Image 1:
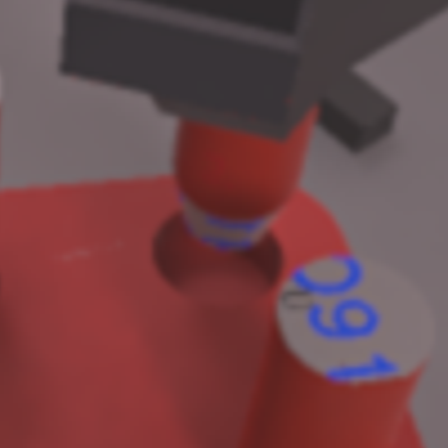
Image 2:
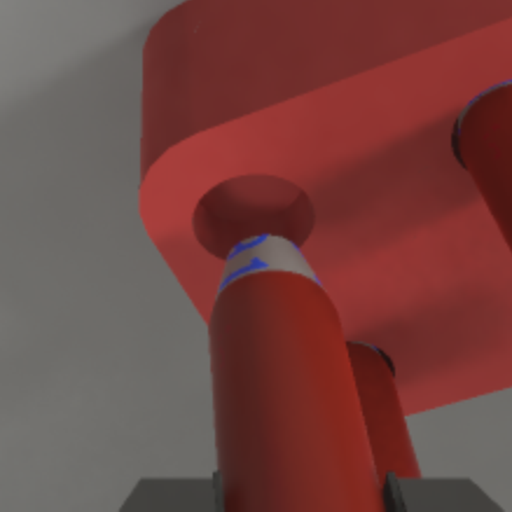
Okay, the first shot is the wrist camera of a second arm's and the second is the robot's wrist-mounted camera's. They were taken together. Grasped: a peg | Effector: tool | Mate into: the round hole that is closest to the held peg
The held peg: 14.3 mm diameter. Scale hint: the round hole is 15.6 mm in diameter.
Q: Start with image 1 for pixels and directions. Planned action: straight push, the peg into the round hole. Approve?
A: Not yet. Shift the peg 0.5 mm to the far side. Then push it straight in.
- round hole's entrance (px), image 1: (218, 253)
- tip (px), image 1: (225, 218)
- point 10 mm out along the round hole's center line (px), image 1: (230, 195)
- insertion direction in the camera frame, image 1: [-0.04, 0.68, 0.74]
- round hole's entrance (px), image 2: (253, 221)
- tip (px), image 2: (264, 263)
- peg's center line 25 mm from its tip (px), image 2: (297, 488)
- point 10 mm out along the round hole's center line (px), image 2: (263, 287)
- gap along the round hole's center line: 6.6 mm
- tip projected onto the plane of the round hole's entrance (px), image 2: (257, 221)
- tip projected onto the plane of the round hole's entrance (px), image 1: (217, 257)
